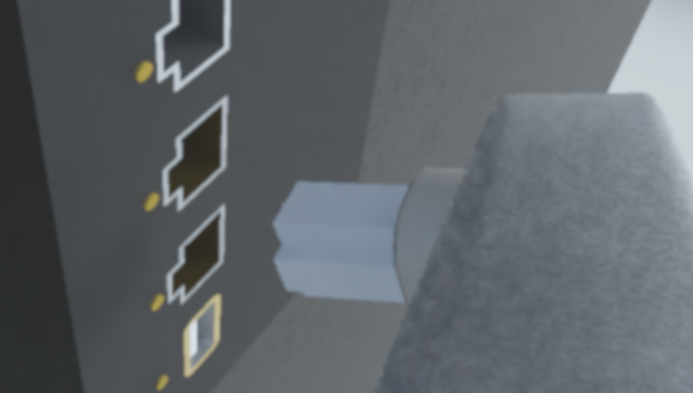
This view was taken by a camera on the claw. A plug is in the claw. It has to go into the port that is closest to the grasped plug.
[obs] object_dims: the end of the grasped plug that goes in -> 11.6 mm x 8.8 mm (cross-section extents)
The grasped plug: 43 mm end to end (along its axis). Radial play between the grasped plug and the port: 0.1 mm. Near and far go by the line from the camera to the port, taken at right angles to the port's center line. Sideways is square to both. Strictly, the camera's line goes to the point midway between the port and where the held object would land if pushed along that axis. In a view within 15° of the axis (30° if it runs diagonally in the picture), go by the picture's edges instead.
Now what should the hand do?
Swing the plug's back end 24 degrees toward the bottom of the picture and 14 degrees away from the viewer, pivoting on its leading end. Shift the plug 3 mm toward the top of the picture and 1 mm toward the viewer. Then guide it straight in.

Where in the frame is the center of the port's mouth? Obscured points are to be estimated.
[202, 153]

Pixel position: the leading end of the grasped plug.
[298, 239]

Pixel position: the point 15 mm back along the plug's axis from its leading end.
[421, 245]

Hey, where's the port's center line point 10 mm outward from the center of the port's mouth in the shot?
[273, 195]

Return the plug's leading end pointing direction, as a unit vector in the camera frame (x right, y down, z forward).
[-0.97, 0.00, 0.24]

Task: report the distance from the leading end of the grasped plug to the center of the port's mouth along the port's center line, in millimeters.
15 mm

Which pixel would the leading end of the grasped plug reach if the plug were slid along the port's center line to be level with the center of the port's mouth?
[193, 175]

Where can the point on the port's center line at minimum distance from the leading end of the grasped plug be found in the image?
[308, 216]
